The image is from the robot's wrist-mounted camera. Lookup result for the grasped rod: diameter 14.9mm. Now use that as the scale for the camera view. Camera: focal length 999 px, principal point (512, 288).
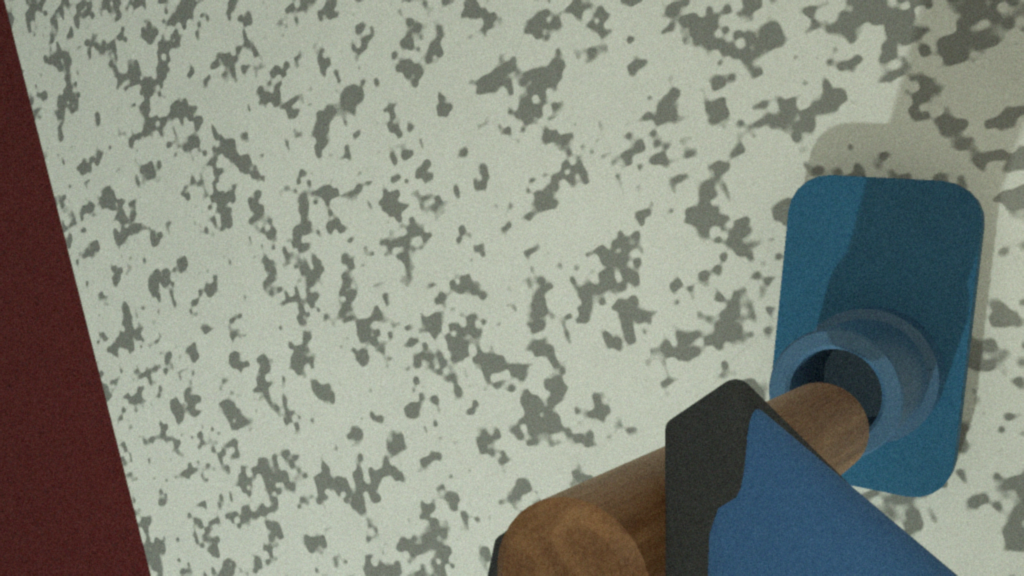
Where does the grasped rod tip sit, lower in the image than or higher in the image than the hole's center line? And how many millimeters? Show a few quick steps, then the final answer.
Leading end at (823, 426), hole at (833, 394)
Gap along the axis ≈ 9.2 mm
Pushed straight in, it lands at (836, 418)
Its miss has a component of 24.1 px down in the image
Scale that way ≈ 5.76 px/mm
Offset = 24.1 / 5.76 = 4.2 mm
Answer: 4.2 mm lower
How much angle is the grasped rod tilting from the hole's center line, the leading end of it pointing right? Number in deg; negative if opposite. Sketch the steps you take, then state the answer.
Leading end at (823, 426)
50 mm back along its center line: (724, 487)
If it were straight, that would be at (728, 489)
The difference has a component of 3.3 px left
At about 8.06 px/mm, that's 3.3 / 8.06 = 0.4 mm
Its tail end leans asin(0.4 / 50) = 0° that way
Answer: 0
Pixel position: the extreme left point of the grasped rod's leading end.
(786, 423)
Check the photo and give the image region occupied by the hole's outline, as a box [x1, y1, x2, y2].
[788, 349, 881, 439]
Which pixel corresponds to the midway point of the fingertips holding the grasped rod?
(666, 517)
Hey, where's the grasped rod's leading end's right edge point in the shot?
(862, 430)
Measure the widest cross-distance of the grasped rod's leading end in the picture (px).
77
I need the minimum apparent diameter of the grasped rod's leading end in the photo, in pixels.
71
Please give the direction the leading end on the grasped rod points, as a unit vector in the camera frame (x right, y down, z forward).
[0.51, -0.03, 0.86]
